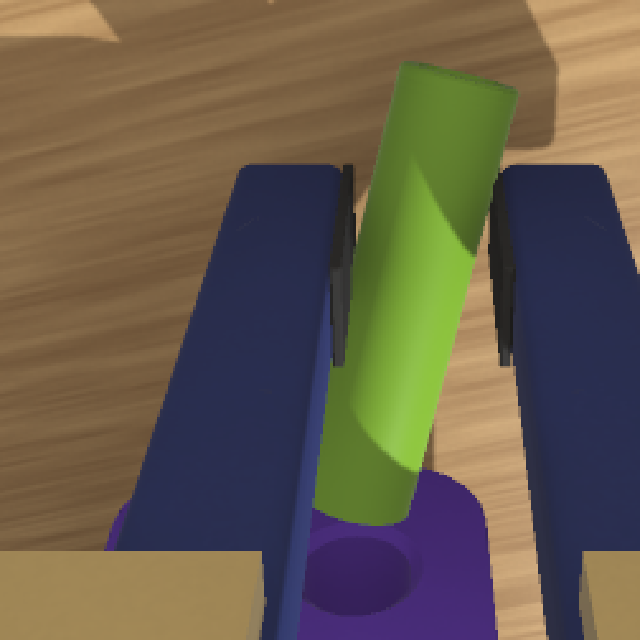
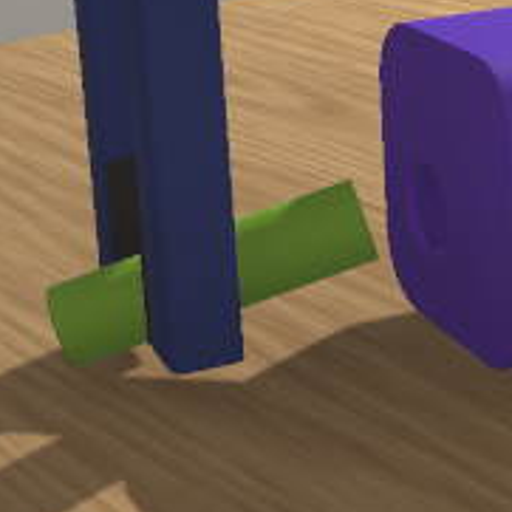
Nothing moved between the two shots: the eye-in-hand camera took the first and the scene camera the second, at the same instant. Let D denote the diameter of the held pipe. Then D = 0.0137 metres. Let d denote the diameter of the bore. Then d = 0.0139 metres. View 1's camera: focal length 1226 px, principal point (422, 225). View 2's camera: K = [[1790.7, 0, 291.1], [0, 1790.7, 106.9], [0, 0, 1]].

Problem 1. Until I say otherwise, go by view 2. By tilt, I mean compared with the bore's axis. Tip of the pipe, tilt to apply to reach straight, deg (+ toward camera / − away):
-19°
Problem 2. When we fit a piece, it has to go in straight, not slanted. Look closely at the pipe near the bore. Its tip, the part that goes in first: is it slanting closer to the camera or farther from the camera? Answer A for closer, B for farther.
A
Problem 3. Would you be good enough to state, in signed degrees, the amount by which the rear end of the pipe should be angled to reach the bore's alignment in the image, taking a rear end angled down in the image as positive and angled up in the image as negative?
-9°
